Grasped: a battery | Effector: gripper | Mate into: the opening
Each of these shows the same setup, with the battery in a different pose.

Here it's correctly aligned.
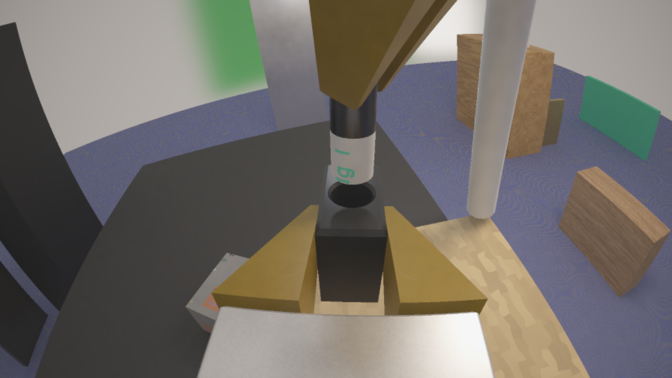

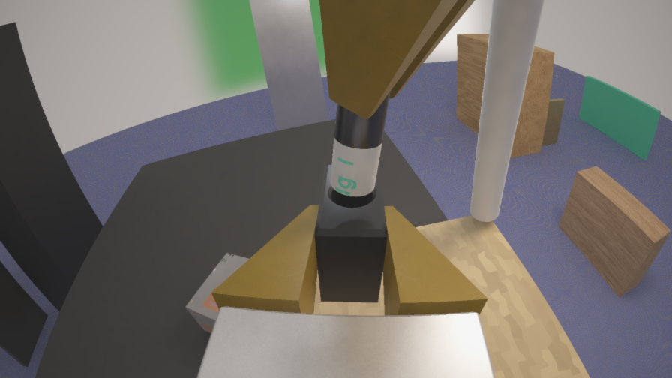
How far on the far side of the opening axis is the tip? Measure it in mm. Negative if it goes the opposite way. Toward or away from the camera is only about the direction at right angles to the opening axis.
-9

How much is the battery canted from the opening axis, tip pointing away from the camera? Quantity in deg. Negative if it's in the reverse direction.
-1

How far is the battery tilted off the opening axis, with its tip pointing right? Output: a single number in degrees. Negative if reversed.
-5

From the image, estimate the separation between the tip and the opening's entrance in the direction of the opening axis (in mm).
12 mm

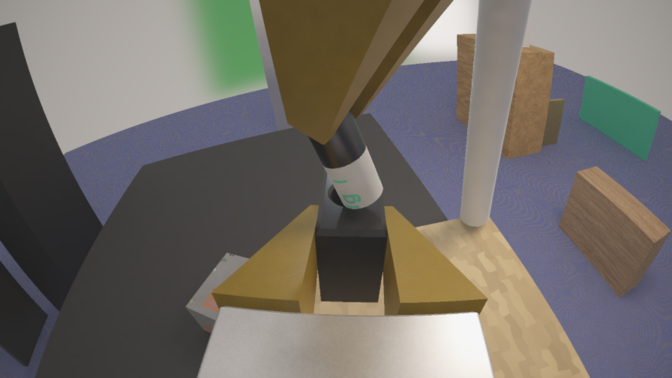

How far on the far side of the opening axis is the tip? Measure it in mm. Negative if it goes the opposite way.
-9

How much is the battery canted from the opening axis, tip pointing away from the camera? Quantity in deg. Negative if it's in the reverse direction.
2

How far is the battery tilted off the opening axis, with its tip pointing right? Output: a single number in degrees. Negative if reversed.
22

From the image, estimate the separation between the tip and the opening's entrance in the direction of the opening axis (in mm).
6 mm

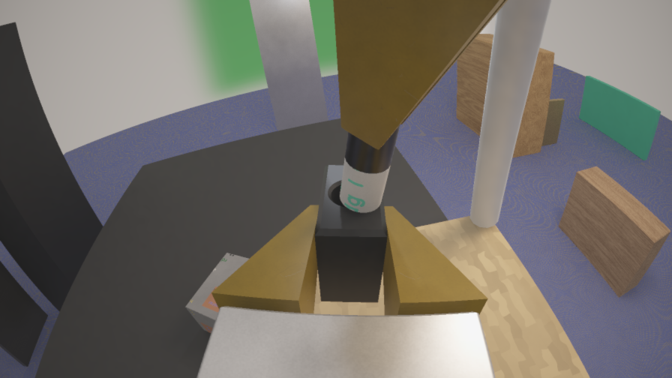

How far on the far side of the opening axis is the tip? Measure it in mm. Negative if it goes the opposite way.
-7

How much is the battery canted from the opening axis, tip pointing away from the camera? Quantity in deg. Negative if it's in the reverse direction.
5

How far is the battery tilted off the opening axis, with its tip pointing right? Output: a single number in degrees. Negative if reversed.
-6

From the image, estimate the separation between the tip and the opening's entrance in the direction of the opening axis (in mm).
2 mm

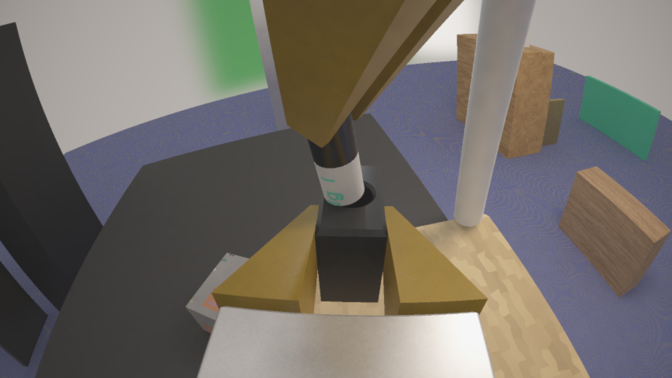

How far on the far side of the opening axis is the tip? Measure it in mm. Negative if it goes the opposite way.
-3

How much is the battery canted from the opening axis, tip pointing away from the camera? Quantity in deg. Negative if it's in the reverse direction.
8

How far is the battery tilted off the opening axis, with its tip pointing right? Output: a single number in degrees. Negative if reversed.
9

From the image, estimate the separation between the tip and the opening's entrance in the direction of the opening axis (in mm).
3 mm

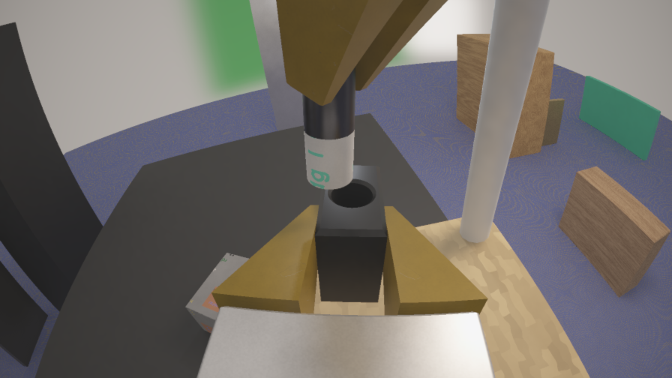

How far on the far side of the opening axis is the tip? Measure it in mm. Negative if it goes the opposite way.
-12

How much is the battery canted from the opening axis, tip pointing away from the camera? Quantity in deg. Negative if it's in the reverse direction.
1

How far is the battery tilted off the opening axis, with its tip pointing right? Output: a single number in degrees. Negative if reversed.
-1

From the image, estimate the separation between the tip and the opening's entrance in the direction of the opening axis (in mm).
18 mm

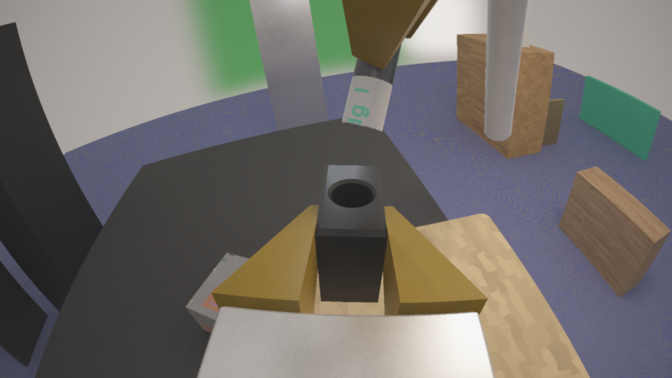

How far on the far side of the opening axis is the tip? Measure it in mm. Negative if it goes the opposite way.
15

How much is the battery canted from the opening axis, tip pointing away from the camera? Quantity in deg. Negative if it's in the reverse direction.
-29

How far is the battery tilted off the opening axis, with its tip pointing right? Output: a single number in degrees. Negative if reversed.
-12

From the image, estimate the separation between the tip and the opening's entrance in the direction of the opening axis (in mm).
30 mm

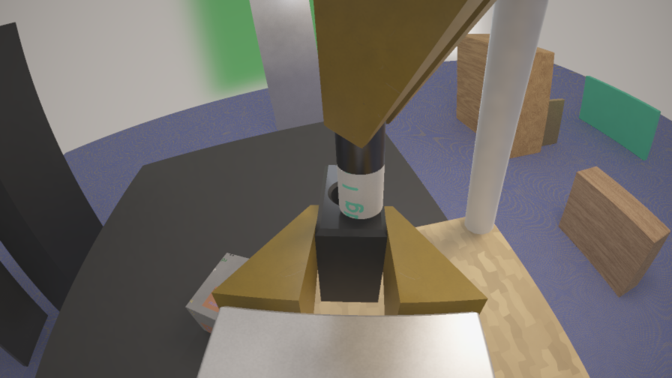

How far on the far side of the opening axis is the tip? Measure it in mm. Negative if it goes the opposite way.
-14

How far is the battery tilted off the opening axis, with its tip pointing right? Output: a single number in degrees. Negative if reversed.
2

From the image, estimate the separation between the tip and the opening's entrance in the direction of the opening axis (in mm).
3 mm
